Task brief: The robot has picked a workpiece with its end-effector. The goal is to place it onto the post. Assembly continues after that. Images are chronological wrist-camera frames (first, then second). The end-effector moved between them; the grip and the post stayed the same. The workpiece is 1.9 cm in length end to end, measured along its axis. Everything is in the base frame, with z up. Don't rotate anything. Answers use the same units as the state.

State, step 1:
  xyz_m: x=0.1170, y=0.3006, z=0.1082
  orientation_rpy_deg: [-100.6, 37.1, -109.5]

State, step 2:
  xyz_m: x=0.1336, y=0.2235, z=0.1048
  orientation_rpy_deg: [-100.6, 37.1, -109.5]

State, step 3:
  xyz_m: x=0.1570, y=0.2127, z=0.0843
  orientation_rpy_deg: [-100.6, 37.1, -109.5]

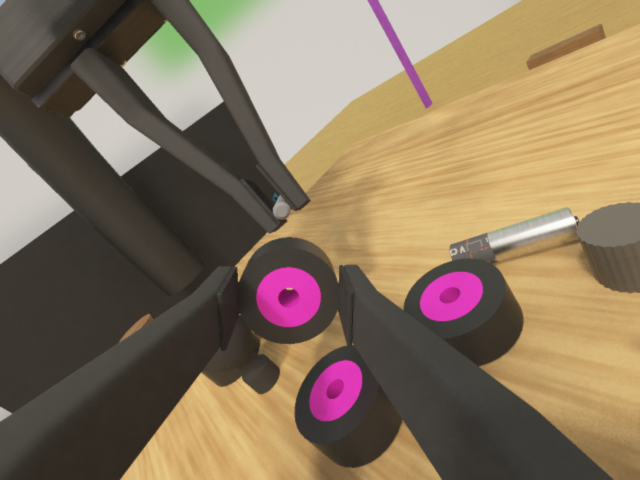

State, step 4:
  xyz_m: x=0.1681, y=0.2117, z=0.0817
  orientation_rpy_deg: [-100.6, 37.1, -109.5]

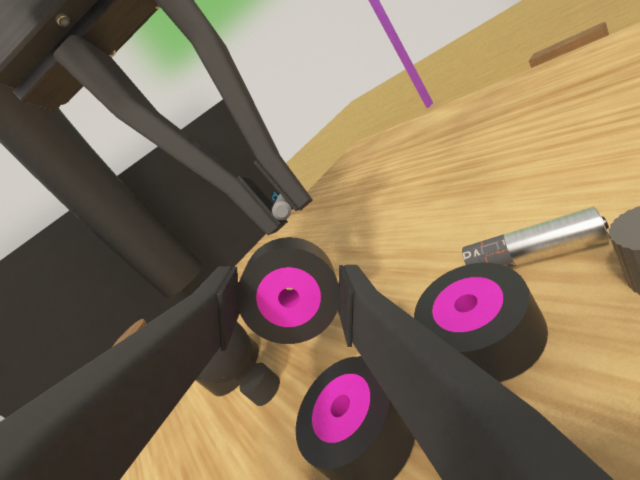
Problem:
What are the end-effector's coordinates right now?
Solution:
x=0.1681, y=0.2117, z=0.0817

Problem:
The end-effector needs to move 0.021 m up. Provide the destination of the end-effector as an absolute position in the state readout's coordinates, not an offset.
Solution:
x=0.1681, y=0.2117, z=0.1027

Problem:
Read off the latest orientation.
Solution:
[-100.6, 37.1, -109.5]
